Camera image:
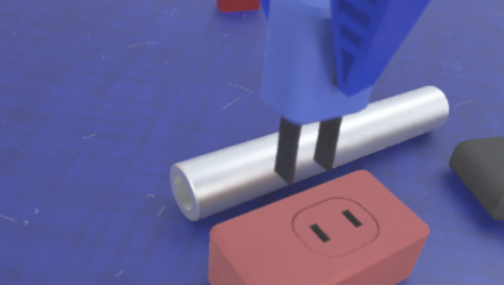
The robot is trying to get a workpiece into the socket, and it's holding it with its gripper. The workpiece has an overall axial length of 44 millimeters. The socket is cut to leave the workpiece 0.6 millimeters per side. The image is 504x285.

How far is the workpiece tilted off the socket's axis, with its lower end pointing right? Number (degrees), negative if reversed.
+1

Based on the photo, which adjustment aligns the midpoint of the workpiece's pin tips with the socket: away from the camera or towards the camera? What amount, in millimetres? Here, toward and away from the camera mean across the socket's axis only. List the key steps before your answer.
Lower end at (303, 171), socket at (336, 225)
Gap along the axis ≈ 24.6 mm
Pushed straight in, it lands at (290, 236)
Its miss has a component of 21.2 px towards the camera
Scale that way ≈ 2.43 px/mm
Offset = 21.2 / 2.43 = 8.7 mm
Final answer: away, 8.7 mm

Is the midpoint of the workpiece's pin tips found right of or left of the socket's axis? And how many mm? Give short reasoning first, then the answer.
Lower end at (303, 171), socket at (336, 225)
Gap along the axis ≈ 24.6 mm
Pushed straight in, it lands at (290, 236)
Its miss has a component of 41.7 px left
Scale that way ≈ 3.39 px/mm
Offset = 41.7 / 3.39 = 12.3 mm
Final answer: left, 12.3 mm

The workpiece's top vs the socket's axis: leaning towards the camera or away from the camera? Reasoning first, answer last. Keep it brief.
If it were straight, the workpiece would be seen about 51° from end-on
It's seen about 57° from end-on
Its top leans 57 - 51 = 6° away from the camera, so its lower end points towards the camera
Final answer: away
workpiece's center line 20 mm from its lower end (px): (315, 101)
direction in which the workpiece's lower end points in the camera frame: [-0.16, 0.81, 0.56]
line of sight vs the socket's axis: 46°
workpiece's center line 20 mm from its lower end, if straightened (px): (315, 106)
